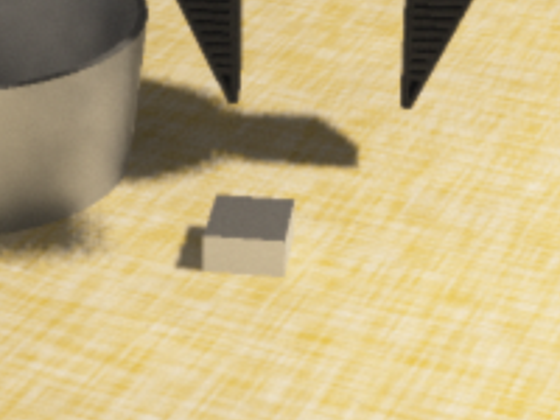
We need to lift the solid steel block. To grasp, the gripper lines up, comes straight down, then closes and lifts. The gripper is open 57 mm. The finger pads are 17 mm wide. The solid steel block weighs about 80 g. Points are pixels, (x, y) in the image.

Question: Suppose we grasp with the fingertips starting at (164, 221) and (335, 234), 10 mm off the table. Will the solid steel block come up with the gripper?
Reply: Yes.
